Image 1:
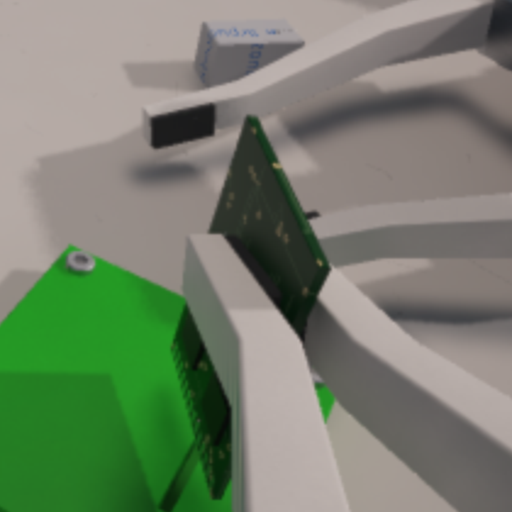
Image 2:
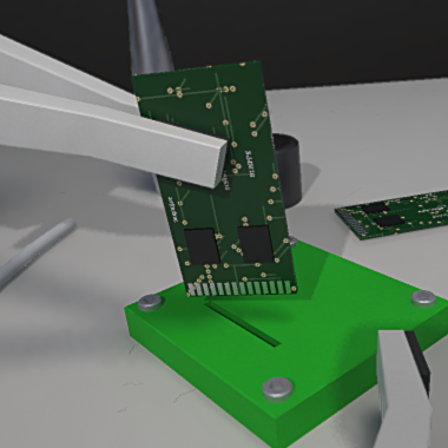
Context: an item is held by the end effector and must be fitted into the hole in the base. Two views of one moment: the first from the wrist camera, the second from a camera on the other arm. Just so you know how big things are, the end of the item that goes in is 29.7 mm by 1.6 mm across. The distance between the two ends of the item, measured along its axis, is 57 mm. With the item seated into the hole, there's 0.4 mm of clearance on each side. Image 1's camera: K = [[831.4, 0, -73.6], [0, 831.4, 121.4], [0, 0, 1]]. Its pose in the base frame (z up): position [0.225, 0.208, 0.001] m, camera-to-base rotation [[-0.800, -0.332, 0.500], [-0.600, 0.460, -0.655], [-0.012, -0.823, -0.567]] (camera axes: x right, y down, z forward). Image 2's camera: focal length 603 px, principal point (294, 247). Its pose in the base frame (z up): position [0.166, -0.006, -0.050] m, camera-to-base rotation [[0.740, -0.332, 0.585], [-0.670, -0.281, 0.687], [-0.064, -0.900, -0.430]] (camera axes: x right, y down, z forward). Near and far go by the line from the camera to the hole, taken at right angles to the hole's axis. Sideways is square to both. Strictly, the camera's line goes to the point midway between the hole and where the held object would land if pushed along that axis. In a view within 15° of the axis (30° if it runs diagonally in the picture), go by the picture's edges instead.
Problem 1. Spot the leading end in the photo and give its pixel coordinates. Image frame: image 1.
(193, 418)
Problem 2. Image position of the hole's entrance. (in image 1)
(197, 447)
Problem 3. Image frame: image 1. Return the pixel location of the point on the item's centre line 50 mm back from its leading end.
(270, 221)
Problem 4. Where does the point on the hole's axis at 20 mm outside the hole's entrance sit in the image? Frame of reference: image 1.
(218, 376)
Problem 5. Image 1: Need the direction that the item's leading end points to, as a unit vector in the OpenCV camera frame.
[-0.01, 0.78, 0.63]
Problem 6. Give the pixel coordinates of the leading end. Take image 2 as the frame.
(241, 294)
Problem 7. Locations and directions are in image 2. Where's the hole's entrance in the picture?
(240, 322)
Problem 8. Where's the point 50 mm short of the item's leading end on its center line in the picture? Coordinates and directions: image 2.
(201, 102)
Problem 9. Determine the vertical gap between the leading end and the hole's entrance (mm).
8 mm
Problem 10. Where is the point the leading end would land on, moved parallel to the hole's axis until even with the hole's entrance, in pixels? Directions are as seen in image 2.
(244, 318)
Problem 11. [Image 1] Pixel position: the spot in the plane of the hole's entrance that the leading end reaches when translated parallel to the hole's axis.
(186, 444)
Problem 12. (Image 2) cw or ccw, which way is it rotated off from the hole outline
ccw
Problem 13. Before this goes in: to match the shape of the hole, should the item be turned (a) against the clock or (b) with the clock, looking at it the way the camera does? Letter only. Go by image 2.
b
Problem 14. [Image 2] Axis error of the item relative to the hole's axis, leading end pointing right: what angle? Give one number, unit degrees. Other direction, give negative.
5
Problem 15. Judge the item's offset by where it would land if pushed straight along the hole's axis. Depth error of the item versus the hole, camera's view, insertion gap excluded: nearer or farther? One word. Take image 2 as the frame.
farther
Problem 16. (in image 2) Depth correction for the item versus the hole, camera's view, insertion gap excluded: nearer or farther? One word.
nearer
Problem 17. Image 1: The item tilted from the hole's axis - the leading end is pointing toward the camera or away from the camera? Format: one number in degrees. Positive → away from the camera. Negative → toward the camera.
3
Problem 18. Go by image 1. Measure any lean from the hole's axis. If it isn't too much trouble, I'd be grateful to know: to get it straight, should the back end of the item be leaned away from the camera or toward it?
Away
